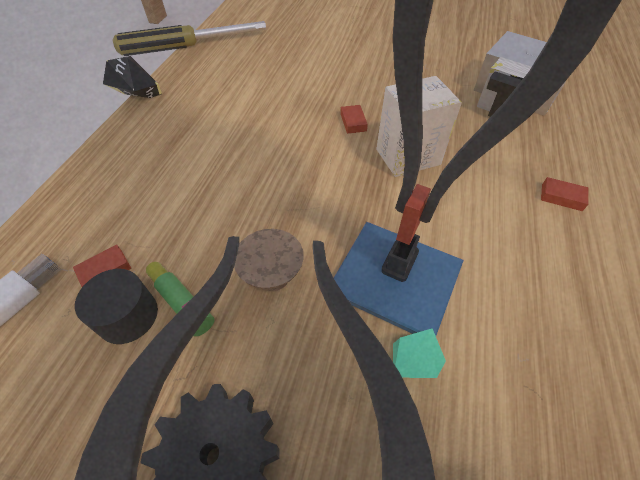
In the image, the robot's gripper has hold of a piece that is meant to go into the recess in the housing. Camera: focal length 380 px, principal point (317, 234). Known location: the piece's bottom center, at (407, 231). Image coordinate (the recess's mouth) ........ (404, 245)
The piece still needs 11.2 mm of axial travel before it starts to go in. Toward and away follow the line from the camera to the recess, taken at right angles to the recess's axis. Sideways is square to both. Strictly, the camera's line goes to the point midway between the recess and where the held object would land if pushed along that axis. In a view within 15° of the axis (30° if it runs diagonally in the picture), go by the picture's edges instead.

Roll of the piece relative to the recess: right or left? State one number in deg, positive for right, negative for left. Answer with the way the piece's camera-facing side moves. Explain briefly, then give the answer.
Across its bottom, its midline runs from (401, 229) to (414, 234)
Matched to the recess, that would run from (401, 229) to (414, 234)
So it's rolled about 0°
So: 0
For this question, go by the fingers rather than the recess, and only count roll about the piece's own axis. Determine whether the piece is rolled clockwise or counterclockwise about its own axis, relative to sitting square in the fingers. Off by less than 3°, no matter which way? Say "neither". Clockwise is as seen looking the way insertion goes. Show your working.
Across its bottom, its midline runs from (401, 229) to (414, 234)
Square in the fingers, that would run from (401, 229) to (414, 234)
So it's rolled about 0°
So: neither
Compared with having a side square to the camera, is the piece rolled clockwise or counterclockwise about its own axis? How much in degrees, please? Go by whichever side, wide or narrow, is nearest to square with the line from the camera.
7° clockwise
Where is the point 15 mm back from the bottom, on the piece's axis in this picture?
(414, 211)
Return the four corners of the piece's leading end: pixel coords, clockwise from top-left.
(406, 219), (419, 223), (409, 245), (395, 240)
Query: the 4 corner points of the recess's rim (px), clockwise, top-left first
(403, 231), (417, 236), (406, 259), (392, 254)
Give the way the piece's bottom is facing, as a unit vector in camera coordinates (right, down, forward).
[-0.01, 0.63, 0.78]
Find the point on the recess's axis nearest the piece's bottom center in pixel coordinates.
(408, 232)
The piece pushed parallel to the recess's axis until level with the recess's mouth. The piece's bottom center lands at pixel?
(404, 244)
